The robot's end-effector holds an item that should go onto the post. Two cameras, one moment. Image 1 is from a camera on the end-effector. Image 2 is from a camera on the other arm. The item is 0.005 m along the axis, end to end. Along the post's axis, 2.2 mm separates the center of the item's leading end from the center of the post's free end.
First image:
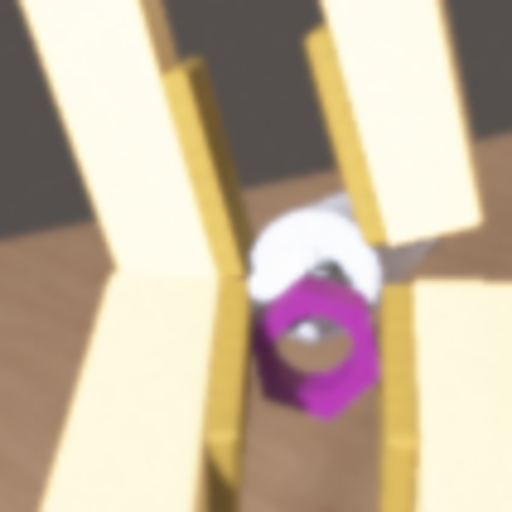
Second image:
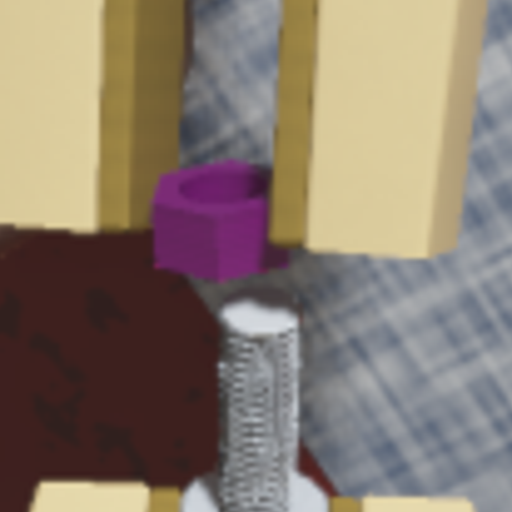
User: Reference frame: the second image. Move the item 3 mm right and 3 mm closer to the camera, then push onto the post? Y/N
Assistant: No. Swing the item's back end 4.5° right and 12.0° closer to the camera, pivoting on its leading end. Then make that move, and push it straight on.
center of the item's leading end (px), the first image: (315, 335)
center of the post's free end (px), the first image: (279, 300)
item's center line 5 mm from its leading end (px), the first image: (314, 354)
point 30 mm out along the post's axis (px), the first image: (206, 350)
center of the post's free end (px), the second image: (261, 307)
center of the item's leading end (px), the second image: (227, 253)
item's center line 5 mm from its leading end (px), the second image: (223, 188)
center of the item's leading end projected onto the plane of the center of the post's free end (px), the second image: (227, 279)
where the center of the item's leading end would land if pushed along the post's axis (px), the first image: (319, 331)

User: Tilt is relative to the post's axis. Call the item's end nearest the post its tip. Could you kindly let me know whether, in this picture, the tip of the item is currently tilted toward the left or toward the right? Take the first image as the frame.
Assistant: The tip is tilted toward the left.

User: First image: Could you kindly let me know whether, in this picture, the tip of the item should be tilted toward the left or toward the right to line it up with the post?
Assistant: The tip should be tilted toward the right.
